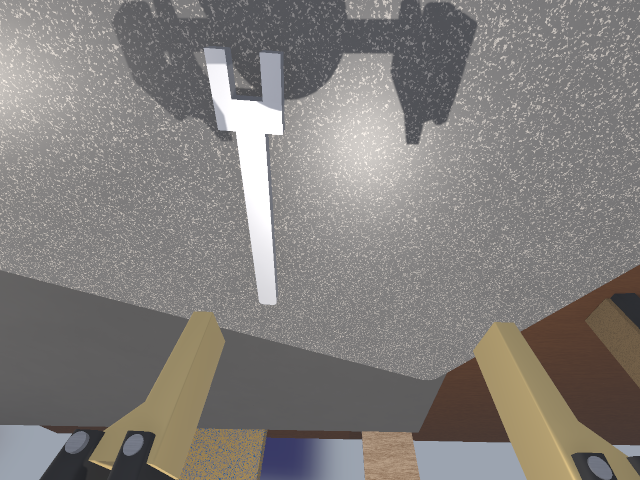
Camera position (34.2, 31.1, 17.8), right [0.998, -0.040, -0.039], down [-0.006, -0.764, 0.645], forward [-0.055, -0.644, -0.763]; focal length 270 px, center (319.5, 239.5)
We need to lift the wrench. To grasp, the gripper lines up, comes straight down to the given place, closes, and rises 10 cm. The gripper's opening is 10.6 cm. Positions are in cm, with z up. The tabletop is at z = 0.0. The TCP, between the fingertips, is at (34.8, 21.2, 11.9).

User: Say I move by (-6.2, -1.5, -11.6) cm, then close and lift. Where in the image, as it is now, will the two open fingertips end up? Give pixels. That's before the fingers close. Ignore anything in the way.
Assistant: (195, 205) and (330, 208)

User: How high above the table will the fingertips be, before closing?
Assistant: 0.3 cm

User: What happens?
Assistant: It's held firmly, and lifts cleanly.

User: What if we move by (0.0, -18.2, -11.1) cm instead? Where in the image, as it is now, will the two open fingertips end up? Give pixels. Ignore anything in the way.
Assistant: (294, 328) and (386, 332)
